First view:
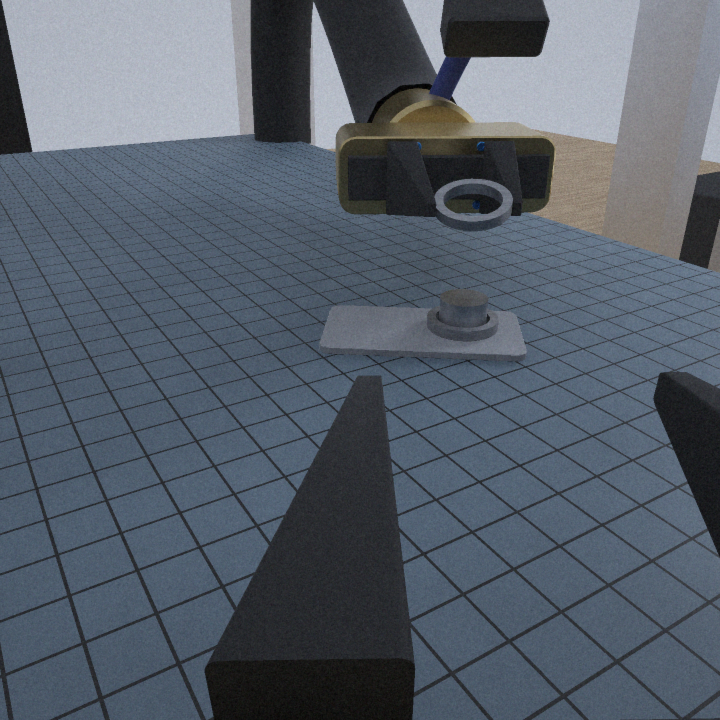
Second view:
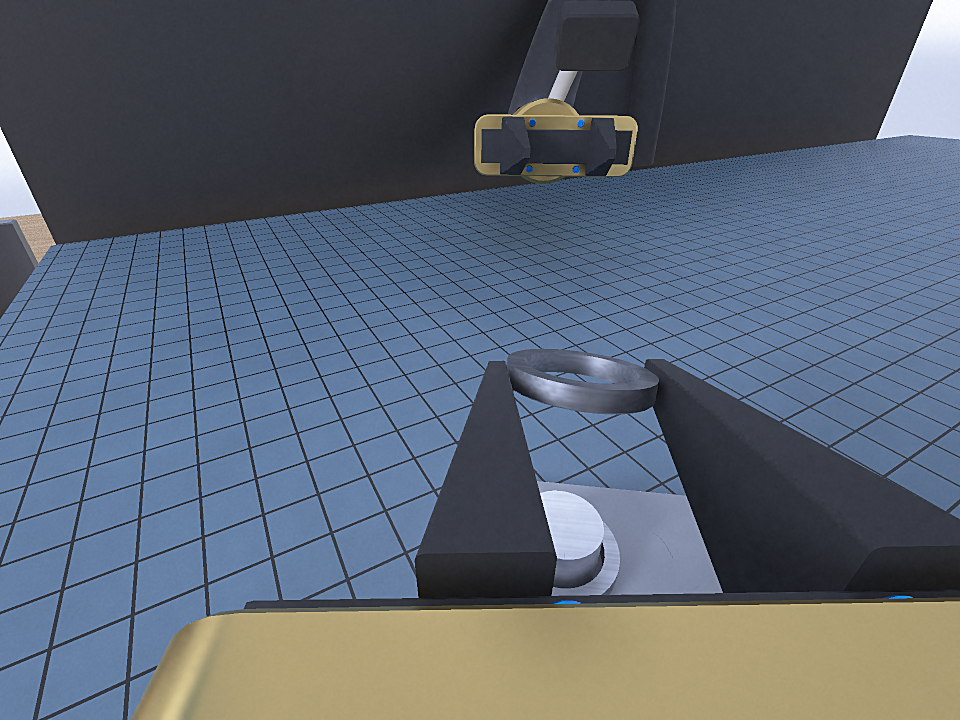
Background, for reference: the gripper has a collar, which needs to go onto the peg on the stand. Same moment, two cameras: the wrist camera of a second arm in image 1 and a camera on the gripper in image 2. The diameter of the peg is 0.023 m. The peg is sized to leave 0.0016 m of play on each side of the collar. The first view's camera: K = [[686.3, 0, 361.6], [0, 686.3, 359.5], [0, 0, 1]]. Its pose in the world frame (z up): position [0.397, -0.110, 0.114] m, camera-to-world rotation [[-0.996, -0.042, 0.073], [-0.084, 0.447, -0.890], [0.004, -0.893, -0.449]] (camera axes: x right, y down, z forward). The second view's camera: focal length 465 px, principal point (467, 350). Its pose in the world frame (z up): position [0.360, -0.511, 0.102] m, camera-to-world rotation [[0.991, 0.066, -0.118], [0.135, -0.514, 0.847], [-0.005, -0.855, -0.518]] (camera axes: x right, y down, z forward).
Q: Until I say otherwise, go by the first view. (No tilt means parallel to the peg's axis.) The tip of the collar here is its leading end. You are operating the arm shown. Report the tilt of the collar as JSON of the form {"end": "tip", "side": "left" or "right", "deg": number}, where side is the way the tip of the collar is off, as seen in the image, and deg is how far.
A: {"end": "tip", "side": "right", "deg": 2}
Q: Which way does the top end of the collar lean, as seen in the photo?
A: Left
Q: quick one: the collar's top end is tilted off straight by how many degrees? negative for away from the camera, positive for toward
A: +19°
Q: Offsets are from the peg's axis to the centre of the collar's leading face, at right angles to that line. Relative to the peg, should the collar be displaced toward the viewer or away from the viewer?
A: Away from the viewer
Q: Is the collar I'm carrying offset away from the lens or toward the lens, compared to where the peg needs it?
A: It's offset toward the lens.
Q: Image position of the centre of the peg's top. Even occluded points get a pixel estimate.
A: (464, 297)
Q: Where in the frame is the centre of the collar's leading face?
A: (472, 209)
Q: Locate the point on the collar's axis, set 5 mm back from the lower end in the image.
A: (472, 199)
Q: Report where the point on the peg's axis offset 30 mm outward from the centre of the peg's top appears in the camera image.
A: (468, 236)
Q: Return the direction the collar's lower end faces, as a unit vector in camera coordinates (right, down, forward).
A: [0.08, 0.71, 0.71]
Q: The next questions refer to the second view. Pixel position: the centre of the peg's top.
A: (561, 522)
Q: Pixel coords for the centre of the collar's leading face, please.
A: (577, 387)
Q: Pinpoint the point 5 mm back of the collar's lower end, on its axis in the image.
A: (580, 367)
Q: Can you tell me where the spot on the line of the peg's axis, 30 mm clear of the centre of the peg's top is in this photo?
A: (573, 441)
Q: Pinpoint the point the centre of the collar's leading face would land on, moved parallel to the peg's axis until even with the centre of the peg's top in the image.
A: (559, 511)
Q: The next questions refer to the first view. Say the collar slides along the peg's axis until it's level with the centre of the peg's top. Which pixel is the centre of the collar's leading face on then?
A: (465, 300)
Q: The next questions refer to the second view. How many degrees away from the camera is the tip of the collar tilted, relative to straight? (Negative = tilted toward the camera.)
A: -19°
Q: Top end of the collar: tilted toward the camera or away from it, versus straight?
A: Away
